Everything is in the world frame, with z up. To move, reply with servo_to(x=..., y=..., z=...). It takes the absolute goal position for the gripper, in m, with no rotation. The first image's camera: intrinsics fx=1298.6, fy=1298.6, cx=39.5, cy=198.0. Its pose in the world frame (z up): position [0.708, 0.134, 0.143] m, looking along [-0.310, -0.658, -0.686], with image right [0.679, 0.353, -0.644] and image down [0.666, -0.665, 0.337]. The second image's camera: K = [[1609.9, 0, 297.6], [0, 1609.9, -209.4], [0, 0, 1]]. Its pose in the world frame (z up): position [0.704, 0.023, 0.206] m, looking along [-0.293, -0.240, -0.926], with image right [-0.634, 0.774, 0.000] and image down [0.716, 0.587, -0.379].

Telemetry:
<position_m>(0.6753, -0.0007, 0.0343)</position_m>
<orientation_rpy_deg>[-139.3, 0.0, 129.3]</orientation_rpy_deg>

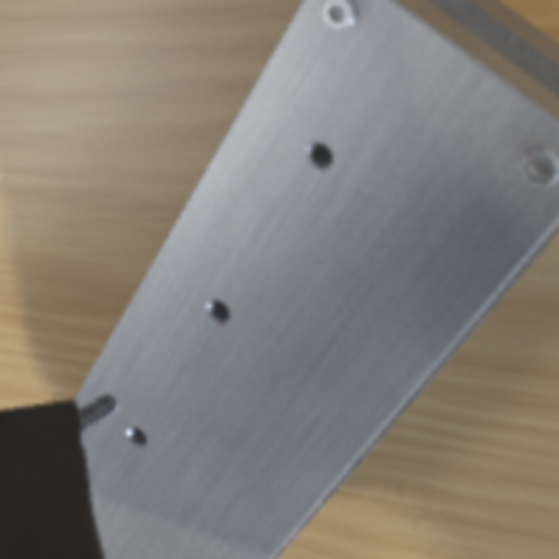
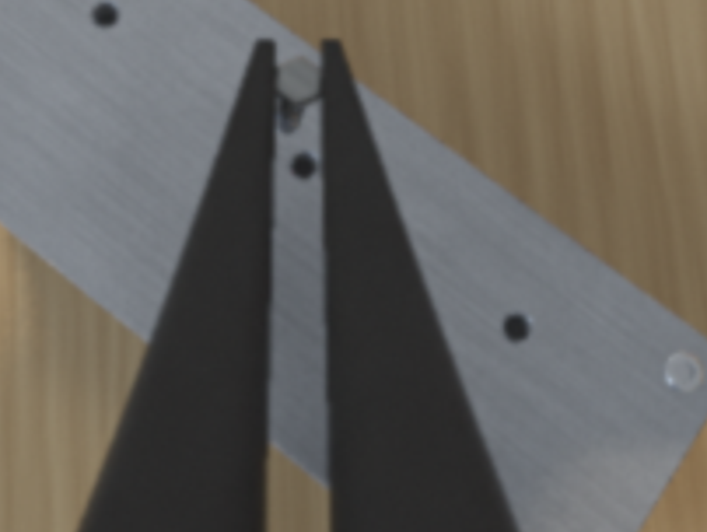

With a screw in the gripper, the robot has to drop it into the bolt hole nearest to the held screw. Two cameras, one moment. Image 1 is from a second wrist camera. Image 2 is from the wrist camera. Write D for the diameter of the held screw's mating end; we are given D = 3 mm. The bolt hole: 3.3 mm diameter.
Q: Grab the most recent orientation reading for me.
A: [-139.3, 0.0, 129.3]
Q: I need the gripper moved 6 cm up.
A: servo_to(x=0.6753, y=-0.0007, z=0.0943)
